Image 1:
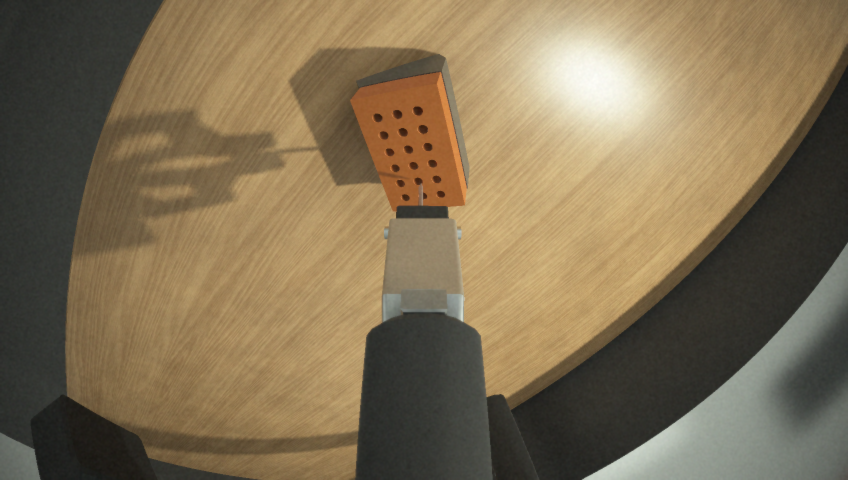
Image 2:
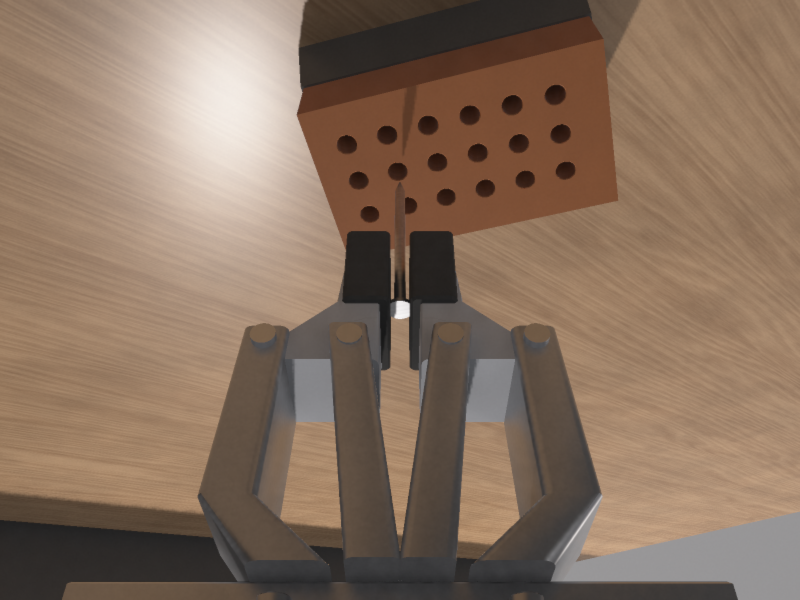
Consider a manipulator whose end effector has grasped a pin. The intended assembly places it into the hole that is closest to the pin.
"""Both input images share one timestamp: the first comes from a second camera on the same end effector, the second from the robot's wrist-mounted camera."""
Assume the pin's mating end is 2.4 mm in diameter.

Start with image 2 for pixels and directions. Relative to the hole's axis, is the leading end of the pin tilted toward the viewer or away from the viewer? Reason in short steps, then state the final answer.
If it were straight, the pin would be seen about 29° from end-on
It's seen about 37° from end-on
Its rear end leans 37 - 29 = 8° away from the viewer, so its leading end points toward the viewer
So: Toward
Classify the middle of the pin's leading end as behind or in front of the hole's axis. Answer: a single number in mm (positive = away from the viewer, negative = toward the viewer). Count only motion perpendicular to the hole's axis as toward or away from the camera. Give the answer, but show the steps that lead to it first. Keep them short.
Image 2: leading end at (399, 182), hole at (397, 171)
Image 1: leading end at (420, 183), hole at (418, 181)
Let g be the gap along the axis, d the offset away from image 2's camera, and s the offset to the right in image 2
s ≈ 0.6 mm
In image 2 it looks 2.5 mm out along the axis: 0.47 g + 0.88 d = 2.5
In image 1 it looks 0.7 mm out along the axis: 0.62 g - 0.16 d - 0.77 s = 0.7
Solving: g = 2.3 mm, d = 1.6 mm
So: +1.6
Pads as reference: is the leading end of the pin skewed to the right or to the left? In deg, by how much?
0°
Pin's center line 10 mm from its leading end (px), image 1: (420, 196)
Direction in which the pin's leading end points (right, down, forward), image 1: [0.00, -0.72, 0.69]
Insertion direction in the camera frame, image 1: [0.15, -0.72, 0.68]
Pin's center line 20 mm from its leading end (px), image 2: (399, 238)
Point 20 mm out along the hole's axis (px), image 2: (397, 215)
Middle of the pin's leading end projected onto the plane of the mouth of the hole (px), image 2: (400, 178)
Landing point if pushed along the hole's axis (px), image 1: (421, 181)
